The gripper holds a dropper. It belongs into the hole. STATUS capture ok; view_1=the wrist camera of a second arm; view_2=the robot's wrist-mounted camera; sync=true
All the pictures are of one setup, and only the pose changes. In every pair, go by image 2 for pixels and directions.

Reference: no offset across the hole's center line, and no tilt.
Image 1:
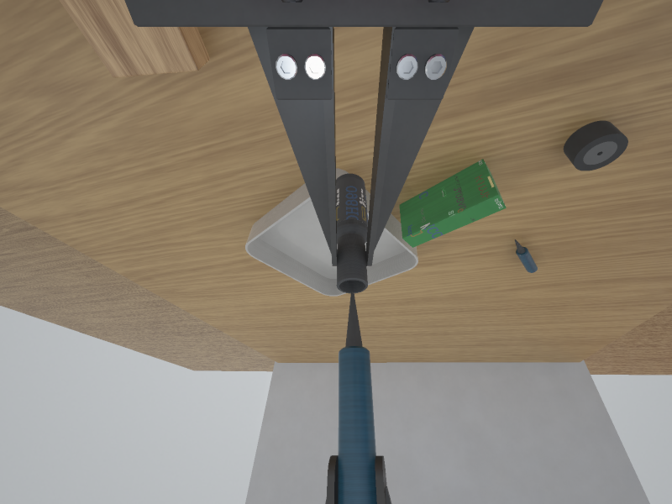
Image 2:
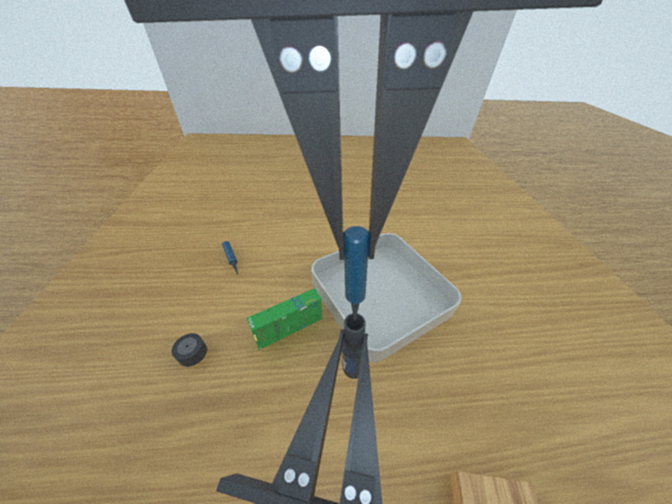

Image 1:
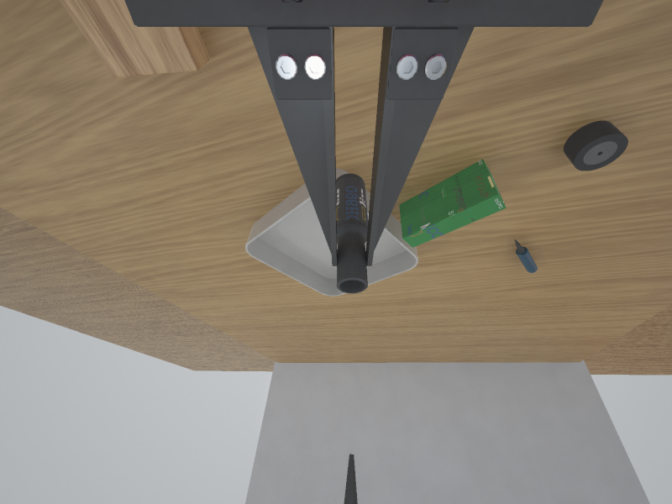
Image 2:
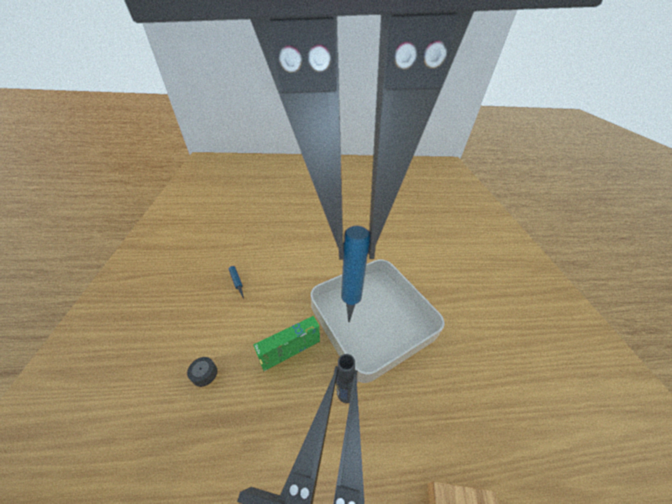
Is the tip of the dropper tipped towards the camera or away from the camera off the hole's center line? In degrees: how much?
1.6° towards
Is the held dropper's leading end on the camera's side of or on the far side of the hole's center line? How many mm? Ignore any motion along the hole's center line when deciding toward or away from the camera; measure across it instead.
0.2 mm to the camera's side

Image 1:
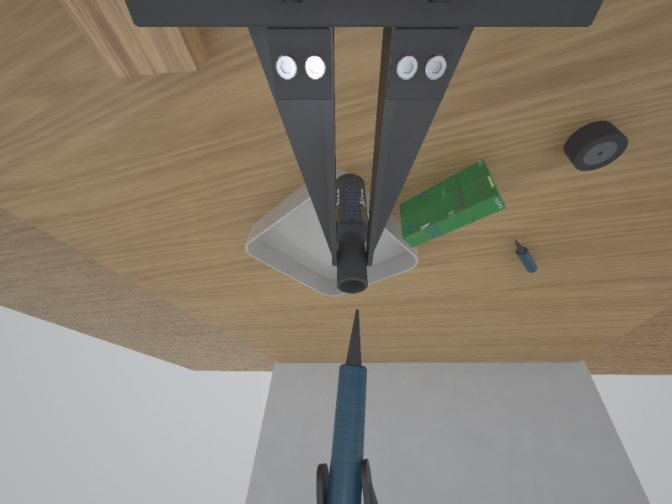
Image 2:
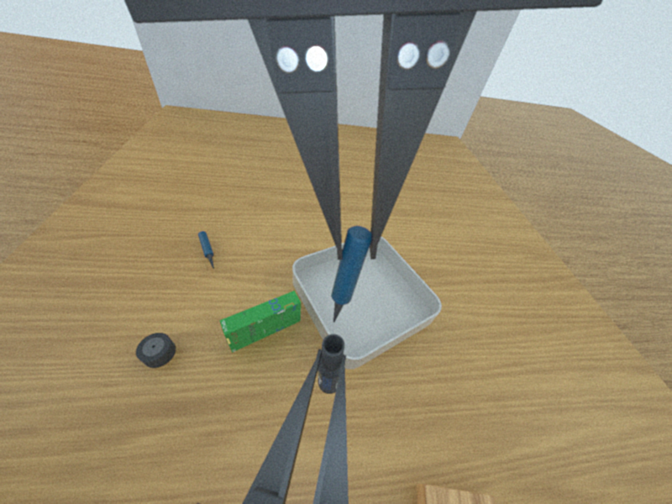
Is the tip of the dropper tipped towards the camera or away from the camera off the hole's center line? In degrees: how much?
5.6° towards
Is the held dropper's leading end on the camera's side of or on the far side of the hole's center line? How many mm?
13.7 mm to the far side

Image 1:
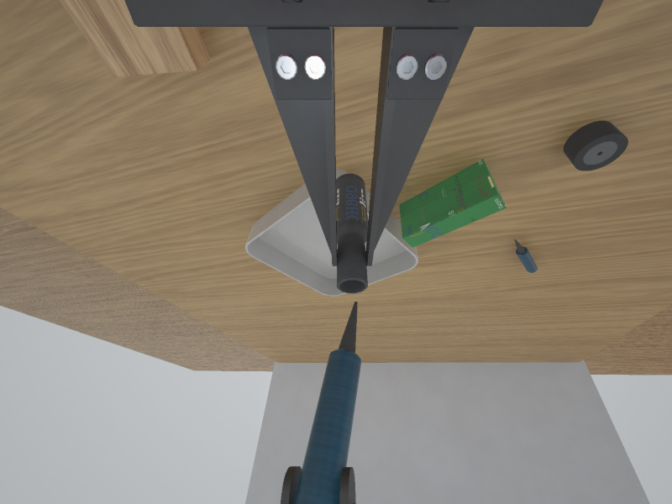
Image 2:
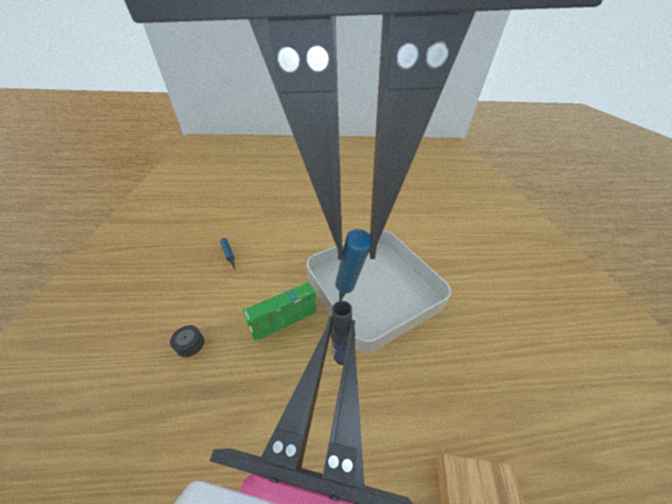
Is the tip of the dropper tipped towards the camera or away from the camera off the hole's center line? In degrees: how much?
13.7° away
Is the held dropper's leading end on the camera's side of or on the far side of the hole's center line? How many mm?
1.0 mm to the far side
